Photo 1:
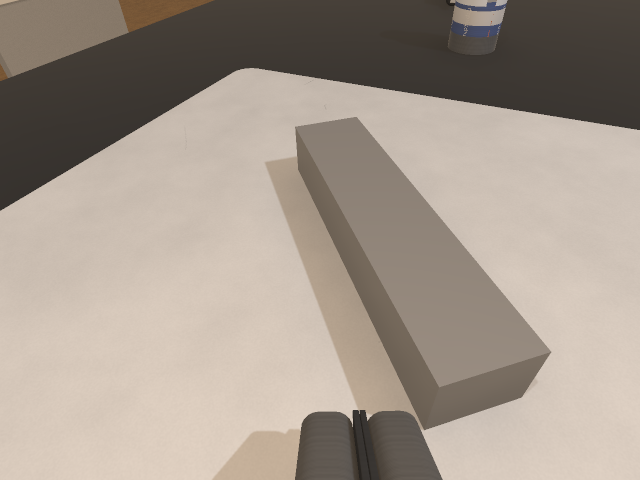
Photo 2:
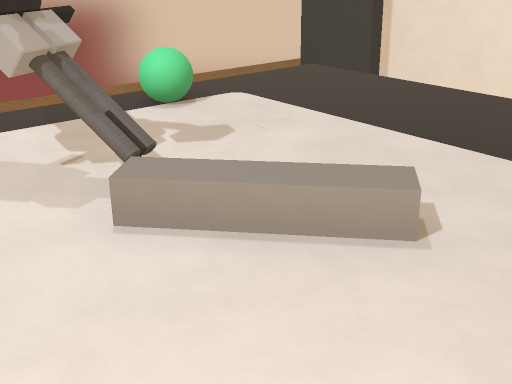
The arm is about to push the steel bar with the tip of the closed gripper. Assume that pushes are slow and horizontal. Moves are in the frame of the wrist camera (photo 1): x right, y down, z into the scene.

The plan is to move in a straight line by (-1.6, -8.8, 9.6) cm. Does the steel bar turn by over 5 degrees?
No.

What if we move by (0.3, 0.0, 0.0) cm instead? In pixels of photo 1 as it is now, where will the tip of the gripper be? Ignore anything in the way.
(369, 426)
